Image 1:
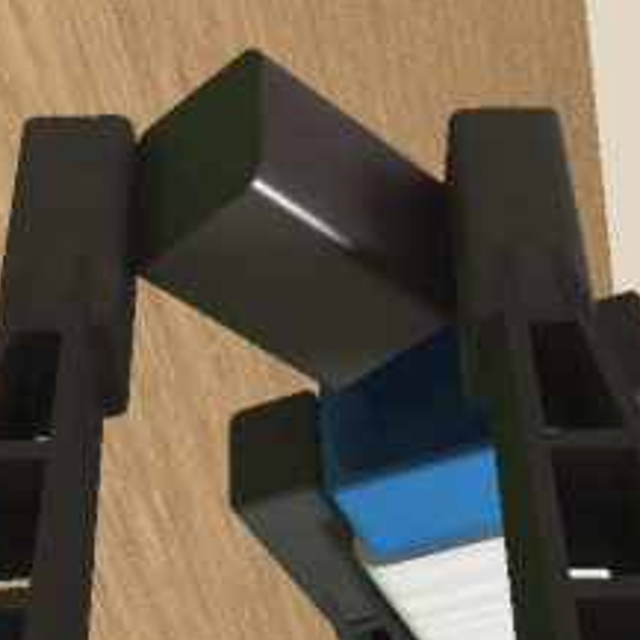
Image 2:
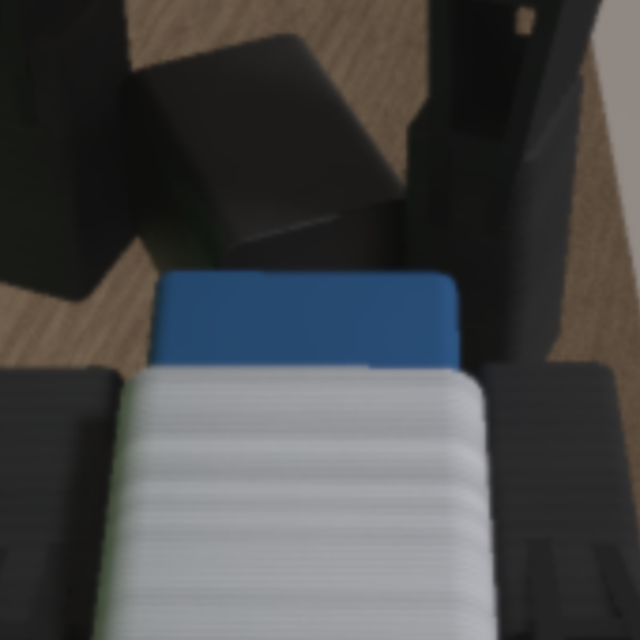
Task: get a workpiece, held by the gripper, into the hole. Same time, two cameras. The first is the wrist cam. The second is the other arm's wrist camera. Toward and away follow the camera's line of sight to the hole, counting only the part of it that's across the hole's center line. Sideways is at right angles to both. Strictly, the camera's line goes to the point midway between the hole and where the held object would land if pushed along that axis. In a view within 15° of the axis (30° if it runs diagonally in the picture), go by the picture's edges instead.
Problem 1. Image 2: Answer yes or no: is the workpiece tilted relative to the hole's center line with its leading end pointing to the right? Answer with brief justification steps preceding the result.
Leading end at (321, 307)
20 mm back along its center line: (237, 168)
If it were straight, that would be at (325, 160)
The difference has a component of 86.8 px to the left
At about 11.43 px/mm, that's 86.8 / 11.43 = 7.6 mm
Its tail end leans asin(7.6 / 20) = 22° that way, so its leading end points to the right
=> yes
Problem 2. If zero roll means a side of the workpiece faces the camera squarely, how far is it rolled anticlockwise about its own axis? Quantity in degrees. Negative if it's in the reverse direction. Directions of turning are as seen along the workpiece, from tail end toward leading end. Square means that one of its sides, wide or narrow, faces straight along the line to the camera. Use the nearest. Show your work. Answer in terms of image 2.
Across its leading end, its midline runs from (218, 335) to (422, 279)
Square to the camera, that would run from (228, 364) to (416, 249)
So it's rolled about 23° anticlockwise
=> 23
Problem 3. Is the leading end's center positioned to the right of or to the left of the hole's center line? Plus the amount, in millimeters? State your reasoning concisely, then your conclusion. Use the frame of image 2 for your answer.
Leading end at (321, 307), hole at (305, 382)
Gap along the axis ≈ 11.7 mm
Pushed straight in, it lands at (319, 404)
Its miss has a component of 15.0 px to the right
Scale that way ≈ 12.98 px/mm
Offset = 15.0 / 12.98 = 1.2 mm
=> right, 1.2 mm
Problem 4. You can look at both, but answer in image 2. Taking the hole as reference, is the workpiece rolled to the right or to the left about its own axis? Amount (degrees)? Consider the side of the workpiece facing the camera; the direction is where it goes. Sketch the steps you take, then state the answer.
Across its leading end, its midline runs from (218, 335) to (422, 279)
Matched to the hole, that would run from (218, 333) to (422, 281)
So it's rolled about 1° to the left
=> left, 1°
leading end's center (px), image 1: (387, 286)
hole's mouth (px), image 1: (420, 377)
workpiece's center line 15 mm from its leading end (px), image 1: (276, 213)
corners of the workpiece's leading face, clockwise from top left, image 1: (318, 262), (449, 173), (466, 313), (324, 401)
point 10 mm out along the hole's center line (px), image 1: (384, 318)
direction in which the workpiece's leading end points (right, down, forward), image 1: [0.71, 0.46, 0.53]
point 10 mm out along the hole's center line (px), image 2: (307, 298)
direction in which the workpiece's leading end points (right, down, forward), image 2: [0.35, 0.68, -0.64]
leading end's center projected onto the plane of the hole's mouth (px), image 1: (428, 356)
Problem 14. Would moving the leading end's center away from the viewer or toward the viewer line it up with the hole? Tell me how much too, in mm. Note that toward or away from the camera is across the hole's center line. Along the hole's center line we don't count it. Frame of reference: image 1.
toward, 1.8 mm
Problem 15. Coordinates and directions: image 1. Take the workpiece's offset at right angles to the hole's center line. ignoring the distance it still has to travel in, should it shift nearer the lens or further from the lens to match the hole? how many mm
nearer the lens, 1.8 mm
